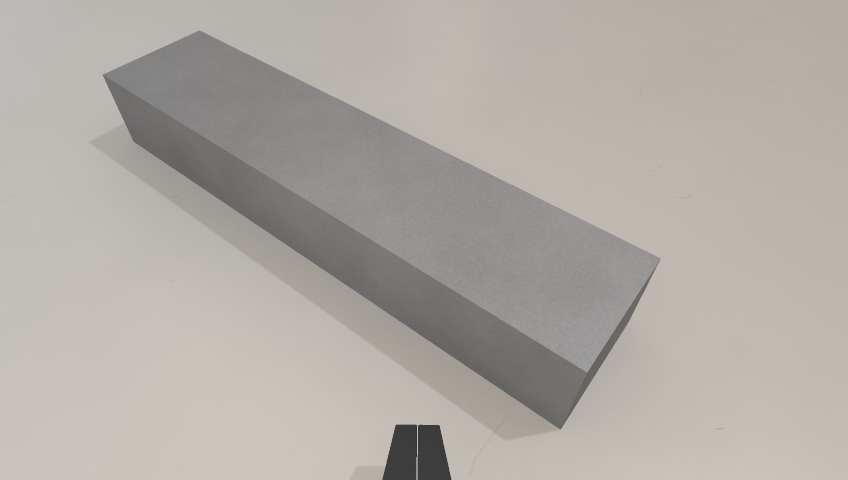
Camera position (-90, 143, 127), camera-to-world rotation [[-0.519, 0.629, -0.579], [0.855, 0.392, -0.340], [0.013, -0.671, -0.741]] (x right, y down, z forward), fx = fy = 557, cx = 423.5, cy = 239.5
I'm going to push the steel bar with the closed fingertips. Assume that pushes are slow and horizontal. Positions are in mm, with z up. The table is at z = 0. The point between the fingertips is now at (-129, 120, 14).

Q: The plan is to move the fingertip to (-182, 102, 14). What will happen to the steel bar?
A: It slides, and turns counterclockwise by about 15° (seen from above).
